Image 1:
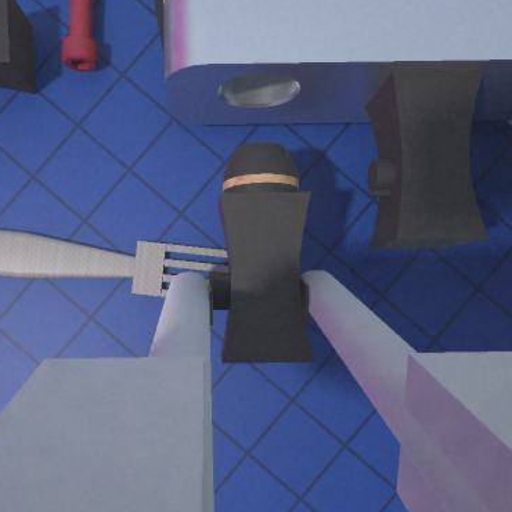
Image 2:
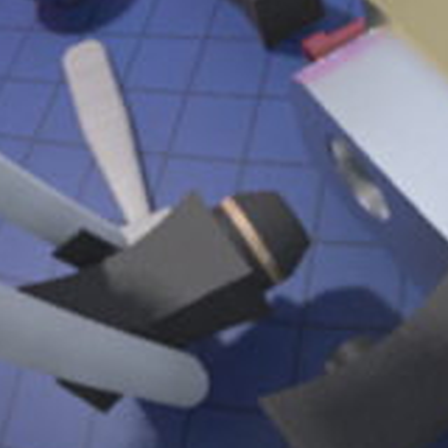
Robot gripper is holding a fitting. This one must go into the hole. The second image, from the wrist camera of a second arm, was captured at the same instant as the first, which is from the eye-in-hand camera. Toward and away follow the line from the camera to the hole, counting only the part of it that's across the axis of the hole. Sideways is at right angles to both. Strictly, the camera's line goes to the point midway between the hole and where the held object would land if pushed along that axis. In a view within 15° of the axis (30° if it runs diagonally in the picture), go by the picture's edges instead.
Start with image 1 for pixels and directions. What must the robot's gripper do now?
It's lined up and straight, so push it straight in.
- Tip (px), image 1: (259, 150)
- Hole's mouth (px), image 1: (258, 91)
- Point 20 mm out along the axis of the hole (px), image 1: (260, 159)
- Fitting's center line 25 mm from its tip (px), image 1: (261, 235)
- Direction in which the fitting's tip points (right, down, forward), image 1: [-0.02, -1.00, 0.03]
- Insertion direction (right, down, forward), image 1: [-0.02, -1.00, 0.03]
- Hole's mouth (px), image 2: (355, 177)
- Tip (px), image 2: (292, 217)
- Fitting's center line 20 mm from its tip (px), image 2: (216, 264)
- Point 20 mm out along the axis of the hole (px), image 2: (282, 223)
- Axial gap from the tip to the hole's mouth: 17 mm
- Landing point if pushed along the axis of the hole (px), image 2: (355, 177)
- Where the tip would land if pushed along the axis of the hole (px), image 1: (258, 91)
